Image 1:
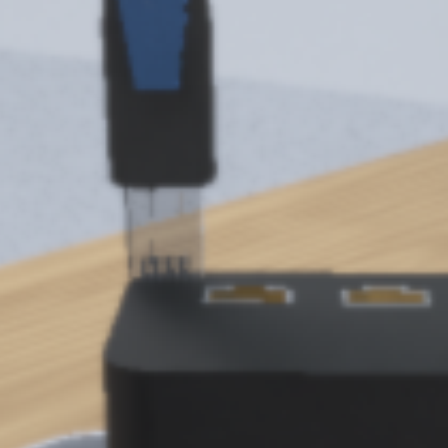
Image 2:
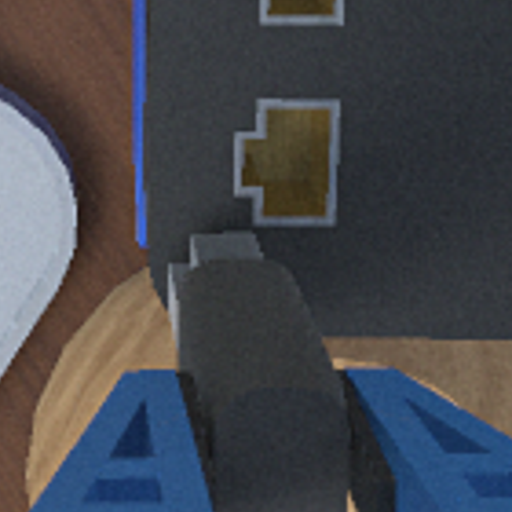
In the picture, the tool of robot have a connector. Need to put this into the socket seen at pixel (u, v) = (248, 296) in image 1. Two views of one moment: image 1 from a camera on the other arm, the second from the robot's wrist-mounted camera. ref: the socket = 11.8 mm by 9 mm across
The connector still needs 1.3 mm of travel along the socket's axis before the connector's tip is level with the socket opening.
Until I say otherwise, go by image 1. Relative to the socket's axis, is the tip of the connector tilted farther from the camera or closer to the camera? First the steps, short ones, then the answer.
If it were straight, the connector would be seen about 76° from end-on
It's seen about 74° from end-on
Its back end leans 76 - 74 = 2° closer to the camera, so its tip points farther from the camera
Final answer: farther
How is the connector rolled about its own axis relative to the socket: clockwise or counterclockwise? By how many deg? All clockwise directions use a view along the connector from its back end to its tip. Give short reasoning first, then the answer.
Across its tip, its midline runs from [130, 275] to [204, 274]
Matched to the socket, that would run from [130, 274] to [204, 274]
So it's rolled about 1° counterclockwise
Final answer: 1° counterclockwise
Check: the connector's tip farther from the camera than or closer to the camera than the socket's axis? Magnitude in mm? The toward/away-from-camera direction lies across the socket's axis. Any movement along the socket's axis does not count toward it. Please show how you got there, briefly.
Image 1: tip at [167, 274], socket at [248, 296]
Image 2: tip at [220, 285], socket at [296, 163]
Let g be the gap along the axis, d the offset away from image 1's camera, and s the offset to the right in image 1
s ≈ -12.5 mm
In image 1 it looks 3.3 mm out along the axis: 0.97 g + 0.26 d + 0.01 s = 3.3
In image 2 it looks -12.6 mm across the axis (right is positive): -0.92 d + 0.4 s = -12.6
Solving: g = 1.3 mm, d = 8.3 mm
Final answer: 8.3 mm farther
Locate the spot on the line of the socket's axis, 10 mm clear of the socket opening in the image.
[247, 231]
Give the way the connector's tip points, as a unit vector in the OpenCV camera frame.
[0.00, 0.91, 0.42]
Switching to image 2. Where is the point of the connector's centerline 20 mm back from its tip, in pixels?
[243, 357]
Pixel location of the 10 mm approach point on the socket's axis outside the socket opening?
[308, 187]
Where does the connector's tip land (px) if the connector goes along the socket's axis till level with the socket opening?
[220, 281]
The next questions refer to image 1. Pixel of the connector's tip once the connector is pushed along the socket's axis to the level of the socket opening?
[167, 282]
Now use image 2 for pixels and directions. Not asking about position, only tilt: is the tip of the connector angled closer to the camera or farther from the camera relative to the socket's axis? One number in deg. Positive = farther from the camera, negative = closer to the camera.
-1
